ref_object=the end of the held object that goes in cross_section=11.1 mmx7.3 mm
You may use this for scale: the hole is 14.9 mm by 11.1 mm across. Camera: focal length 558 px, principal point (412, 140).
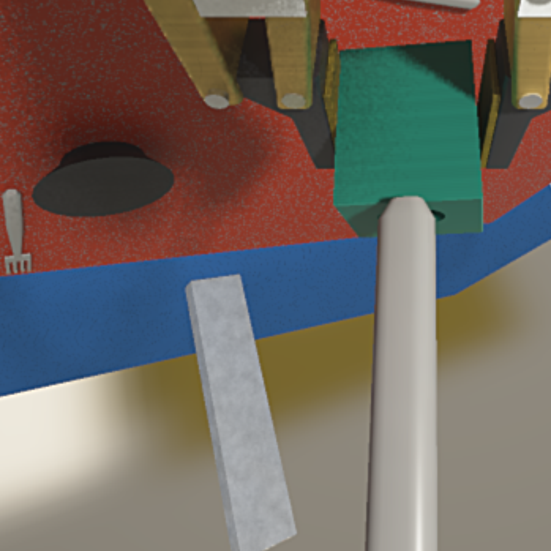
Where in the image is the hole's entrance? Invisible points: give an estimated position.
(411, 217)
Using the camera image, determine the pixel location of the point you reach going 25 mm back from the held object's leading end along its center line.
(404, 335)
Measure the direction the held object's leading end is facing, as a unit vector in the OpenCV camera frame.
[0.01, -0.90, 0.44]
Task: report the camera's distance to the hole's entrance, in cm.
12.4 cm
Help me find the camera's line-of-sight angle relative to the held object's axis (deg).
70
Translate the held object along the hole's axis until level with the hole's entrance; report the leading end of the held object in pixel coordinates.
(406, 196)
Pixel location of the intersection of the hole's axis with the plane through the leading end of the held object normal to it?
(411, 221)
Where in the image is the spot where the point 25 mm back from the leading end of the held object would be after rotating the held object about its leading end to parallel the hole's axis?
(408, 335)
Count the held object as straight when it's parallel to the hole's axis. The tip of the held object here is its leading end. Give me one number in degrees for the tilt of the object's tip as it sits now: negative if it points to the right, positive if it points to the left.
-2°
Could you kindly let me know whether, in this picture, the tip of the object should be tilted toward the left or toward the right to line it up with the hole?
The tip should be tilted toward the left.
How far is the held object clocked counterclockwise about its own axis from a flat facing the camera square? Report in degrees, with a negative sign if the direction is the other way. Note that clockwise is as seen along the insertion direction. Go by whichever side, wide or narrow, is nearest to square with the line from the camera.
17
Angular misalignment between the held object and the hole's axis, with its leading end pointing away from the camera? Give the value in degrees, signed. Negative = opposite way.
2
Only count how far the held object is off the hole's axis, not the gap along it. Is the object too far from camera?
No
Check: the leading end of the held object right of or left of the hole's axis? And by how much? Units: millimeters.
0.9 mm left
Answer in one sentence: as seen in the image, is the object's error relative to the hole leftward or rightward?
Its error is leftward.
